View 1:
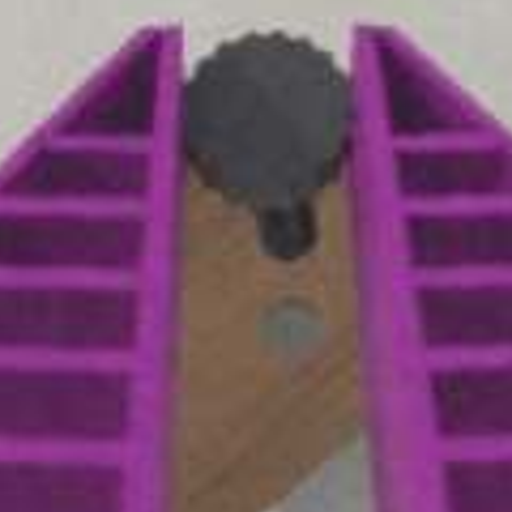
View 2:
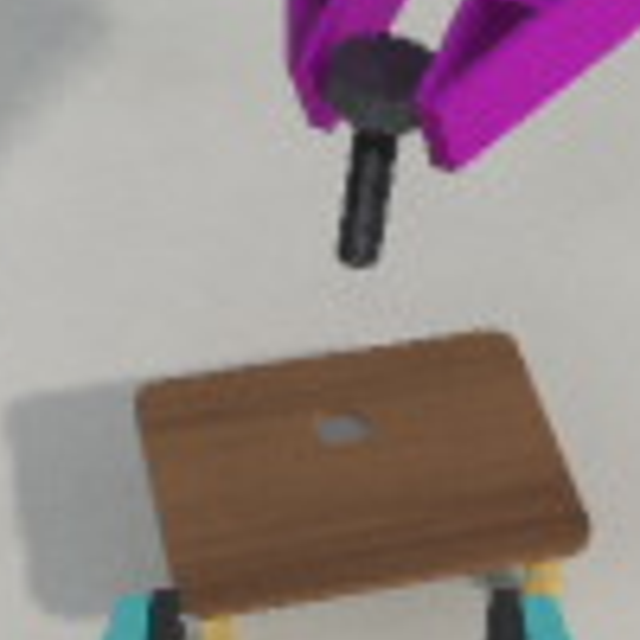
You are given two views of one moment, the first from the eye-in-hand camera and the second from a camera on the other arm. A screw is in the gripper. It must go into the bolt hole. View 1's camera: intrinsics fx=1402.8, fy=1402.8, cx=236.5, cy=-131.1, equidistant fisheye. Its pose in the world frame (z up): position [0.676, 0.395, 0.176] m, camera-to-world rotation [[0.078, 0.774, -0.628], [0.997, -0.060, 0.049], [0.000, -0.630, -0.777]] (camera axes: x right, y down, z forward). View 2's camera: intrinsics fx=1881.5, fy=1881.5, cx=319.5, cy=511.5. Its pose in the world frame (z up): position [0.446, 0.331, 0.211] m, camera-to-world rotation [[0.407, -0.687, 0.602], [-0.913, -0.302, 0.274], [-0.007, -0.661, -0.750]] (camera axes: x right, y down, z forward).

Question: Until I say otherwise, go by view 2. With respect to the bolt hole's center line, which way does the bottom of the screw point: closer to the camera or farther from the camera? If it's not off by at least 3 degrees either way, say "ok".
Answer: ok

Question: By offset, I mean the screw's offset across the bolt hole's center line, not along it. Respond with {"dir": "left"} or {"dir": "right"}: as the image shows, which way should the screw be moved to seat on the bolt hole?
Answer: {"dir": "left"}

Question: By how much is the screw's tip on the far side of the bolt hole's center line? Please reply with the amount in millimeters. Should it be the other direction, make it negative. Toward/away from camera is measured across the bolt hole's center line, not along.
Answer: 0.7

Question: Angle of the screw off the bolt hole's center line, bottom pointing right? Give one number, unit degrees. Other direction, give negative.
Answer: -6
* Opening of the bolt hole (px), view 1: [293, 327]
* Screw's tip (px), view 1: [288, 234]
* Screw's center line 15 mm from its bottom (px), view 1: [278, 177]
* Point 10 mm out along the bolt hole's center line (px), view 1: [296, 297]
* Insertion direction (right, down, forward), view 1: [0.00, 0.63, 0.78]
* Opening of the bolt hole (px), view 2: [340, 424]
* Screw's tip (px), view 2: [357, 256]
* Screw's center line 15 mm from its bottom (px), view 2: [371, 164]
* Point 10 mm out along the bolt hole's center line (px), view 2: [340, 374]
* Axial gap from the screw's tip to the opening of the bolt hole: 31.0 mm
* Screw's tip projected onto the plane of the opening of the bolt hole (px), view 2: [355, 421]
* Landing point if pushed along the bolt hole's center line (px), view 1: [279, 340]

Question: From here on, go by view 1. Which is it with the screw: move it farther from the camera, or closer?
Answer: Move it farther from the camera, 1.8 mm.

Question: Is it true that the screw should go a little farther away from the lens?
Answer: Yes

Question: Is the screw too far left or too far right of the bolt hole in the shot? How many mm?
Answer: Left, 1.4 mm

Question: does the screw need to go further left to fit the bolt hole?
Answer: no
